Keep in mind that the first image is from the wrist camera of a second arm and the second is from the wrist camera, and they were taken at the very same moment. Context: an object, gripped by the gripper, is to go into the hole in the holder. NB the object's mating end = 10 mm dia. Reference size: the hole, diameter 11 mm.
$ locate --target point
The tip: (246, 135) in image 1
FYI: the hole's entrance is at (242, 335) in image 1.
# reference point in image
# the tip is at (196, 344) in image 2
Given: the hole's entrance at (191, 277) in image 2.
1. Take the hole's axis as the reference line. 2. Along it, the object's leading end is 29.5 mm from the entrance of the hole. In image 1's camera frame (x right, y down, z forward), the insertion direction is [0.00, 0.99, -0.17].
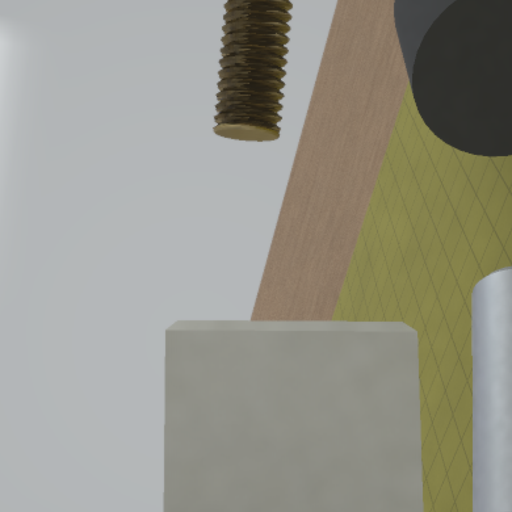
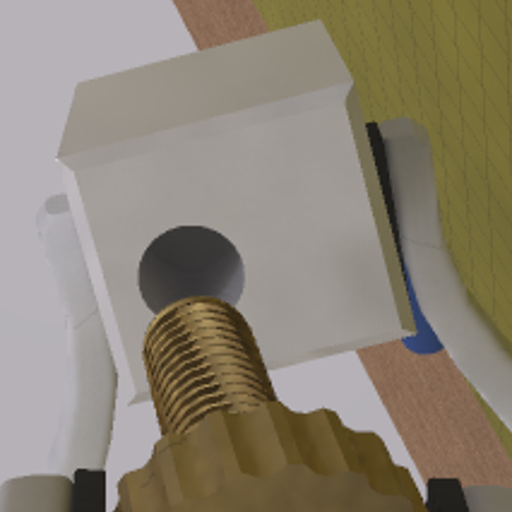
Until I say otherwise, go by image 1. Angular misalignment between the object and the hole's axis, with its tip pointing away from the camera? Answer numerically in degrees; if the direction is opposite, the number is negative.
11

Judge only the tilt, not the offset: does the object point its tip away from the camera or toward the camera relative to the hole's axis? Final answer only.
away

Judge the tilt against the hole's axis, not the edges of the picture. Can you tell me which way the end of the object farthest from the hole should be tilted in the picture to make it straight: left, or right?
Left

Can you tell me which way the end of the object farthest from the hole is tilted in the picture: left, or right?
Right

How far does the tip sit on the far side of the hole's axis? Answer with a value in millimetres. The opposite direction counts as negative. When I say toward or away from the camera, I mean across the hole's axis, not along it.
2.3

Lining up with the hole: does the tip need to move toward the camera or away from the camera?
toward
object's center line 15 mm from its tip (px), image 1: (256, 30)
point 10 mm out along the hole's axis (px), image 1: (242, 264)
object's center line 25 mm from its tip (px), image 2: (245, 498)
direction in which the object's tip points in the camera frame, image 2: [-0.09, -0.36, 0.93]
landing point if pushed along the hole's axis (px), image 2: (192, 254)
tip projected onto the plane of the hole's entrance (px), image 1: (247, 338)

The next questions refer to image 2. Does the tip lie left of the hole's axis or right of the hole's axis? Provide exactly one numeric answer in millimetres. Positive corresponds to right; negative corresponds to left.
0.3

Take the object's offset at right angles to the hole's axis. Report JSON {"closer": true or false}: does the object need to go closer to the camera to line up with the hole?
{"closer": false}

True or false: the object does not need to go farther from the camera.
False
